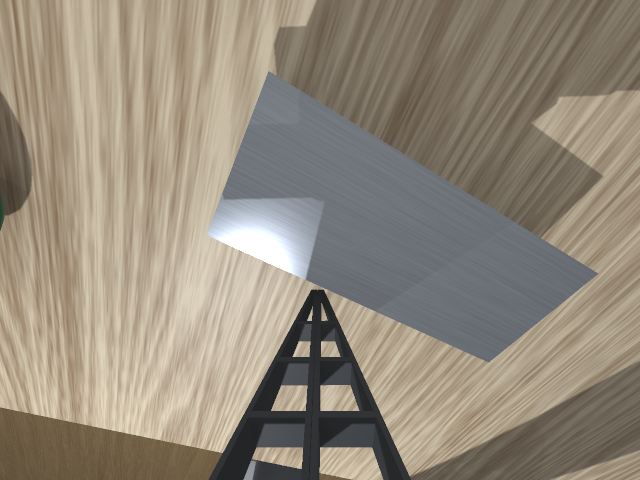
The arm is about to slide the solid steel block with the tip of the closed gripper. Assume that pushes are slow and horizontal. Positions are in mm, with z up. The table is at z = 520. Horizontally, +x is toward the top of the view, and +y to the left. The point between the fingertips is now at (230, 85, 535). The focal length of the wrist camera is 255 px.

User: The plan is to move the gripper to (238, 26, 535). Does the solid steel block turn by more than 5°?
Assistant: Yes.

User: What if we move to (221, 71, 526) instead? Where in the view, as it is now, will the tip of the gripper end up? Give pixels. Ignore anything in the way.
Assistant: (342, 297)
